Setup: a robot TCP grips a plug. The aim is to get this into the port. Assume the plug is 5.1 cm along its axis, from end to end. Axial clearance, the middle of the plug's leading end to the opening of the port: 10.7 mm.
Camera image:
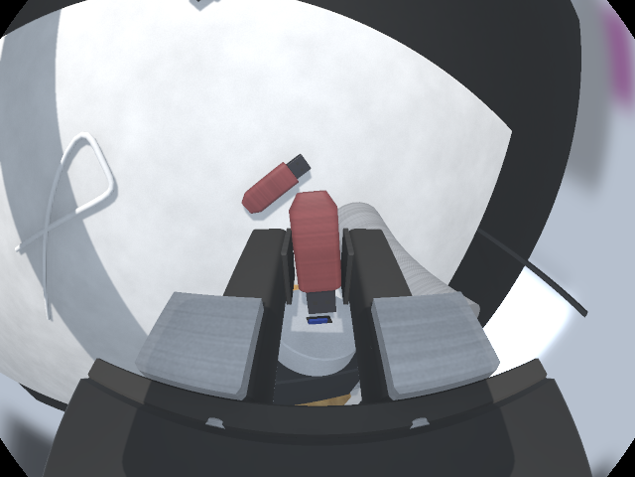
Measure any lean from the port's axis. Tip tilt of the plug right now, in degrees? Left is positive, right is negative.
-20°
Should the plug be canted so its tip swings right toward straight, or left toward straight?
Left
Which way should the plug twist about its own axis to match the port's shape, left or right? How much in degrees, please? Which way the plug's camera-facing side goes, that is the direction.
18 degrees right
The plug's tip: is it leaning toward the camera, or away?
toward
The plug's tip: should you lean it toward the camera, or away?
away
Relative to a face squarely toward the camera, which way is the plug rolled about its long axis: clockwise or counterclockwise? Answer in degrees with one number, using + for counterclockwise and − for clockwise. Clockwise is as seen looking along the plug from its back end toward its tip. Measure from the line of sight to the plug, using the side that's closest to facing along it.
-1
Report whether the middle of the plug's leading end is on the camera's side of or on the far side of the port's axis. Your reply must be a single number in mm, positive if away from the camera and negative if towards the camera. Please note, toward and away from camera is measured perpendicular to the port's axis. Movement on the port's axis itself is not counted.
-4.7
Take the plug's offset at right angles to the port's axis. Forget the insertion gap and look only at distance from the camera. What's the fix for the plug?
Move it away from the camera.
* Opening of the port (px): (319, 319)
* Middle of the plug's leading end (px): (322, 310)
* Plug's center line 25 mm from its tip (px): (317, 258)
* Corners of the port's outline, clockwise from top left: (305, 316), (329, 315), (332, 322), (308, 324)
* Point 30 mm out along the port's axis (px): (336, 269)
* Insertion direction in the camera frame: [-0.23, 0.87, 0.43]
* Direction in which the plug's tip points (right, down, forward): [0.08, 0.95, 0.32]
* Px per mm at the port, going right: 2.1
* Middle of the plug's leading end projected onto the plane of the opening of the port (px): (316, 326)
